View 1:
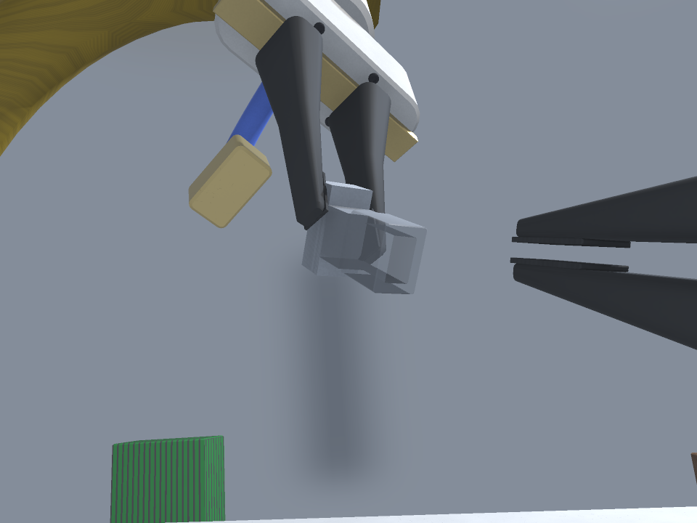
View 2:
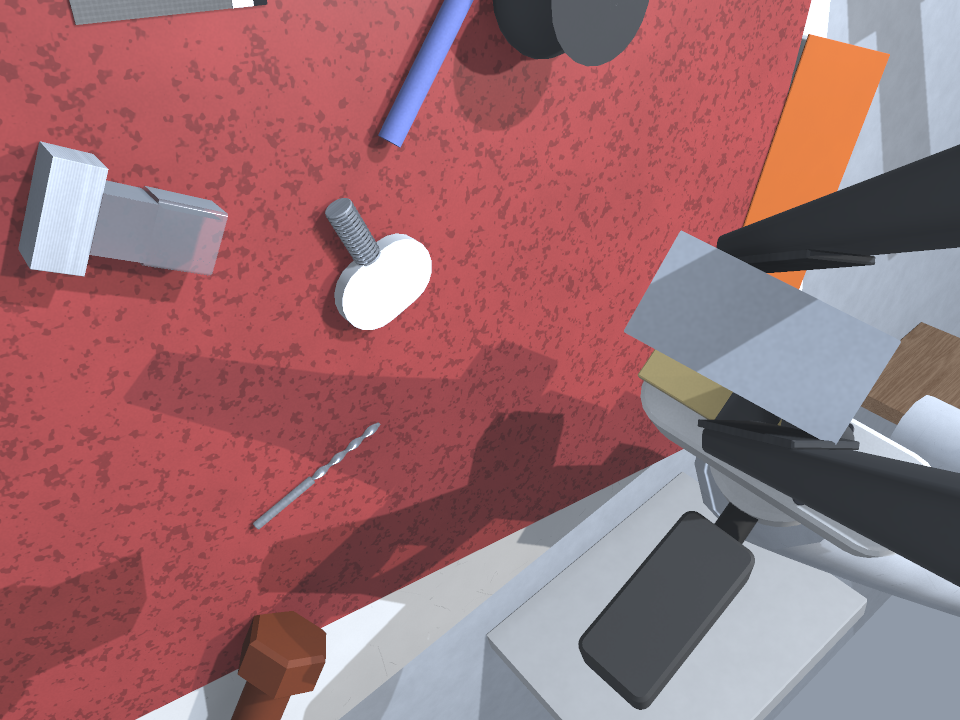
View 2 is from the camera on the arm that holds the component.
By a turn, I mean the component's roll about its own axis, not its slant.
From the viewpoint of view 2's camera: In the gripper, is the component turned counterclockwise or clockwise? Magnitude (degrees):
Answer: clockwise, 25°
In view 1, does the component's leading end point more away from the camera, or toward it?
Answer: toward
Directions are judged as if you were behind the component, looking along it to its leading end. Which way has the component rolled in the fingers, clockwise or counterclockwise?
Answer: clockwise
